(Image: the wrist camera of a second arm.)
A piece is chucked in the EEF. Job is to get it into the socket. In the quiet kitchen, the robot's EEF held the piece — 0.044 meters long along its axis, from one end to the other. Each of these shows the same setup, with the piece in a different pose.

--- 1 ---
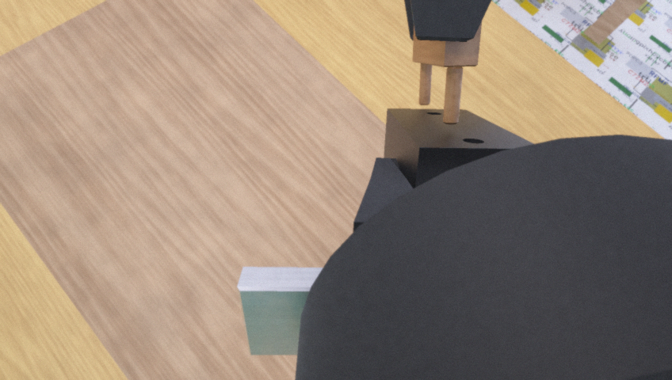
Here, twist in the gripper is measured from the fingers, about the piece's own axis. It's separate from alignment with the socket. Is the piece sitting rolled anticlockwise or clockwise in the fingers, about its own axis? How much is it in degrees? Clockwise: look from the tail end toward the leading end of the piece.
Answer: anticlockwise, 8 degrees
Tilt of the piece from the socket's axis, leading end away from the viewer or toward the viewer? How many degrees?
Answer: 0 degrees
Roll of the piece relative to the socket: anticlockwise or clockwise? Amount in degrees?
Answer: clockwise, 2 degrees
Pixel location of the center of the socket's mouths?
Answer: [450, 124]
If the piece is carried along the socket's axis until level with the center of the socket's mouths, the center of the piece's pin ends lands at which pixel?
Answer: [435, 116]
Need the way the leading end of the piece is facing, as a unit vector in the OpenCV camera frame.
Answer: [0.03, 0.93, 0.36]

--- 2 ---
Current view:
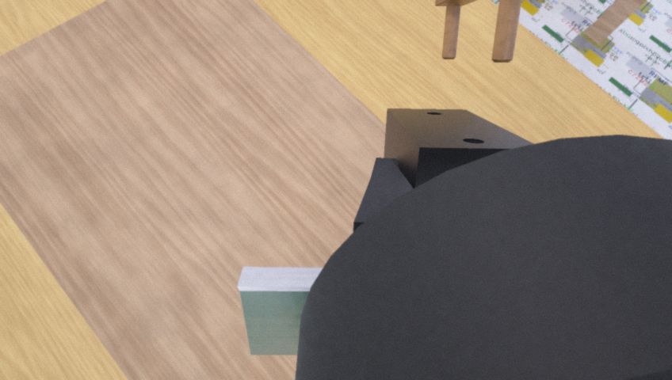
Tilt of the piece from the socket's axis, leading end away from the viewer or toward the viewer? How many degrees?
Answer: toward, 1 degree
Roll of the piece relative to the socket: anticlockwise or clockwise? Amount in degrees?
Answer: 0 degrees
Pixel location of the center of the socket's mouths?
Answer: [450, 124]
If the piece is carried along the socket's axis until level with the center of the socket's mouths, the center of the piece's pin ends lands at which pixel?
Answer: [460, 130]
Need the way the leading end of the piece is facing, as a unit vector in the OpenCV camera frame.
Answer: [0.01, 0.94, 0.35]

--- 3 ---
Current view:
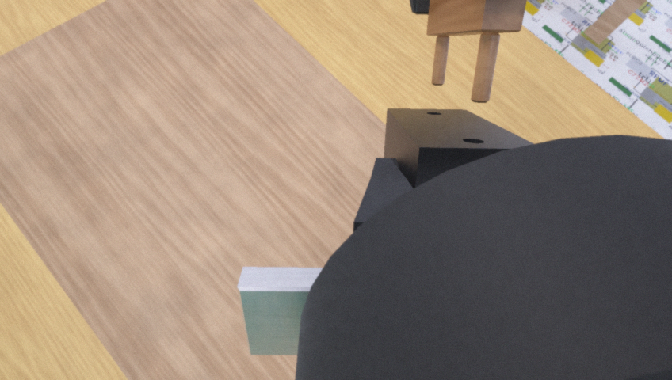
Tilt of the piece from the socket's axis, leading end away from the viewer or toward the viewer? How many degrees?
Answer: 0 degrees
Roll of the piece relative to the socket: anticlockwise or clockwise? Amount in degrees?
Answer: 0 degrees
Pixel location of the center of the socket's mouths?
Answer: [450, 124]
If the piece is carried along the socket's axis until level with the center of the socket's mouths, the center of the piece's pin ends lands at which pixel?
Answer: [450, 124]
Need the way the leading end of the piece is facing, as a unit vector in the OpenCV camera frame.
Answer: [-0.02, 0.93, 0.37]

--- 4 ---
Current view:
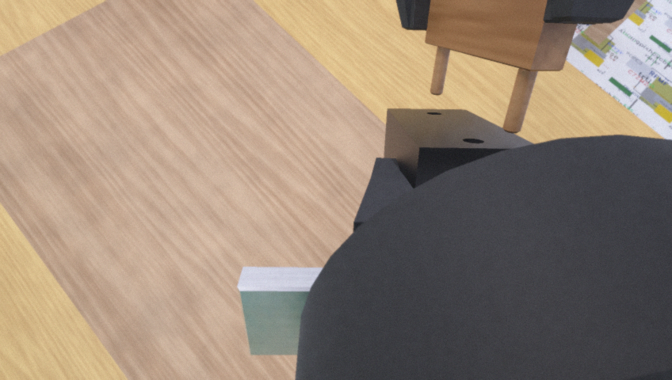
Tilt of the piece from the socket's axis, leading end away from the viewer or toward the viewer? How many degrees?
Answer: away, 5 degrees
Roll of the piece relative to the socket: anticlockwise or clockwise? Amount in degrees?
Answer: anticlockwise, 15 degrees
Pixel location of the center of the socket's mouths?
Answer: [450, 124]
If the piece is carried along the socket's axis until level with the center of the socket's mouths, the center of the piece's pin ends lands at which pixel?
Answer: [465, 125]
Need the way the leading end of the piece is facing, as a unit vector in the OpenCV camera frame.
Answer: [-0.04, 0.88, 0.47]

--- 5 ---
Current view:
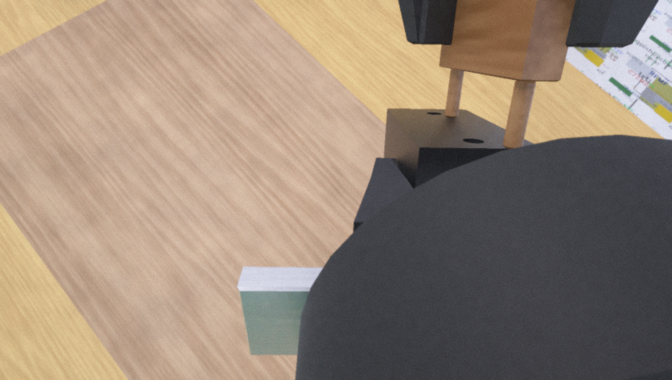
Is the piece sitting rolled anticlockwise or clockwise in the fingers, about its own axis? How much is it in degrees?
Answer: clockwise, 27 degrees
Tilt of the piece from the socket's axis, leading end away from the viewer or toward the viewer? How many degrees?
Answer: 0 degrees
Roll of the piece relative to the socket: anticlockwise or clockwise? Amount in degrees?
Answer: anticlockwise, 4 degrees
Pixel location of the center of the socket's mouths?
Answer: [450, 124]
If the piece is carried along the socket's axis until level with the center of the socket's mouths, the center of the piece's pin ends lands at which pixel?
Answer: [476, 130]
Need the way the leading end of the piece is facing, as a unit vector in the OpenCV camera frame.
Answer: [-0.02, 0.93, 0.37]

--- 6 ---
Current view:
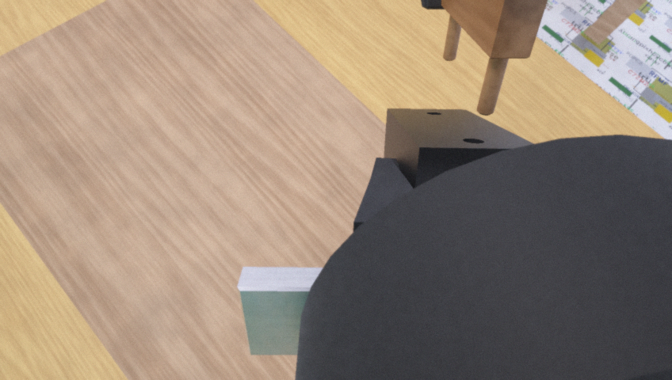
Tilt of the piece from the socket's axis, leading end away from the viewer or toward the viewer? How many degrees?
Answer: away, 17 degrees
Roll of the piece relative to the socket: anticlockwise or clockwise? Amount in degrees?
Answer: clockwise, 1 degree
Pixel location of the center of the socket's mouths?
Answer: [450, 124]
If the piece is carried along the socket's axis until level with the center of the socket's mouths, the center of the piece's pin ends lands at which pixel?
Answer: [458, 123]
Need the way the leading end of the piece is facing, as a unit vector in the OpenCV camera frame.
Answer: [0.02, 0.78, 0.63]
